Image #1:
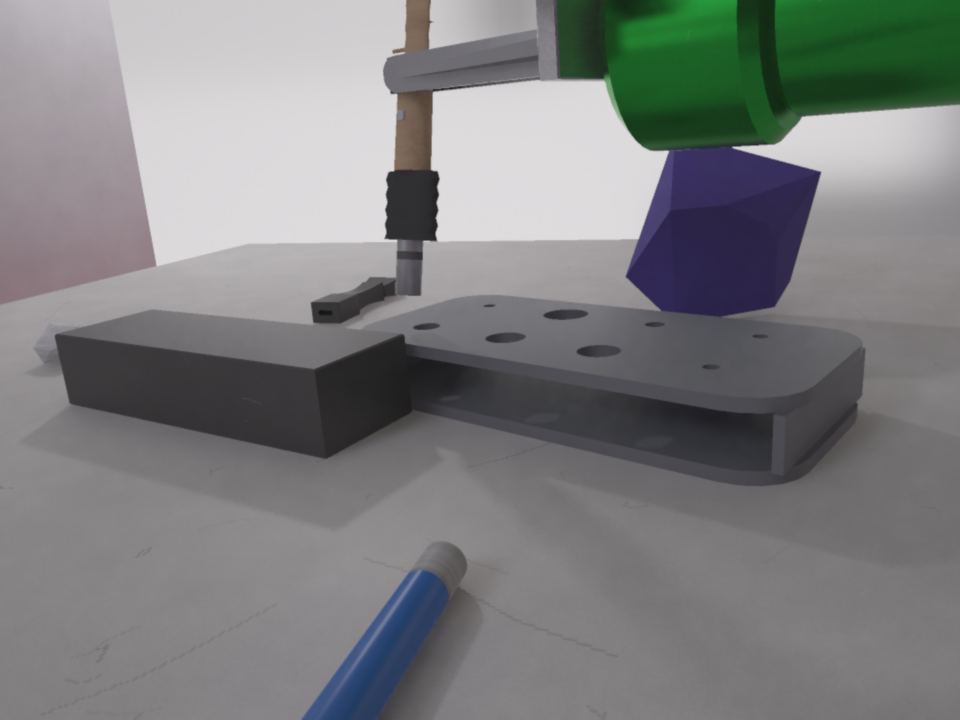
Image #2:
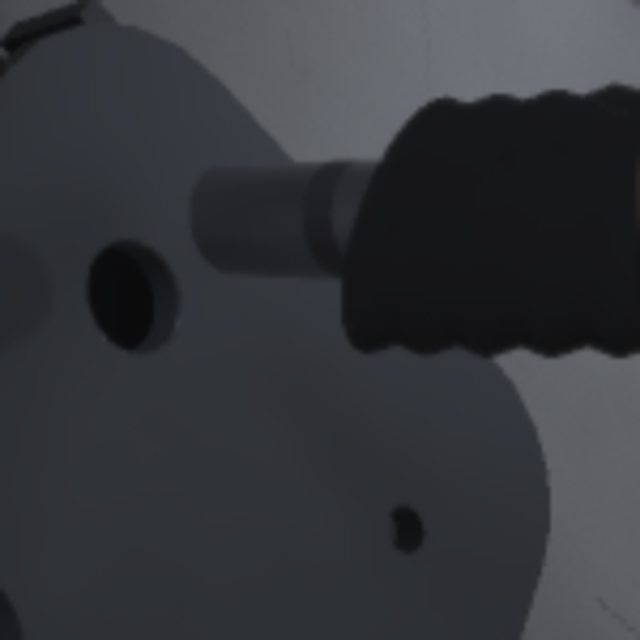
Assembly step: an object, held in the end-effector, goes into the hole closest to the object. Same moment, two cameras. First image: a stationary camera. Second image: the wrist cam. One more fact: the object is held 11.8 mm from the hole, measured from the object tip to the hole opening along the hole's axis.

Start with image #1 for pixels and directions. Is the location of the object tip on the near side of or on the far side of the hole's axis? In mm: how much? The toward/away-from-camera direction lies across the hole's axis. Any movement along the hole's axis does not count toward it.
Far side, 3 mm

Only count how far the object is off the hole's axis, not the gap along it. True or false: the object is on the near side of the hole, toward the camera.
False

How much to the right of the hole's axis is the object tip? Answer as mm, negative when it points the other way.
-6

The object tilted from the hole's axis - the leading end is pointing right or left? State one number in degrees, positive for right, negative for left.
-7.2

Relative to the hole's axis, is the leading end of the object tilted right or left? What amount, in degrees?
Left, 7.2°

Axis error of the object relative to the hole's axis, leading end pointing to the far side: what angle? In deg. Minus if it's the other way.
-8.4

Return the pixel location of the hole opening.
(426, 326)

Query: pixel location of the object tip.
(408, 295)

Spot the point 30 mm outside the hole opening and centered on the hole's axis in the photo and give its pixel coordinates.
(419, 246)

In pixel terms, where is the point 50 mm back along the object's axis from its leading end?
(413, 157)

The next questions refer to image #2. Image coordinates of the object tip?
(226, 218)

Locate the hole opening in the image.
(135, 297)

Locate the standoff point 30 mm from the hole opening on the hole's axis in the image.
(348, 268)

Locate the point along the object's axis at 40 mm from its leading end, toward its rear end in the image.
(625, 212)

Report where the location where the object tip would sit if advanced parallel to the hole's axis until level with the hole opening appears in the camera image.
(150, 232)

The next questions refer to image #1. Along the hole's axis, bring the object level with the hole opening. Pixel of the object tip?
(411, 325)
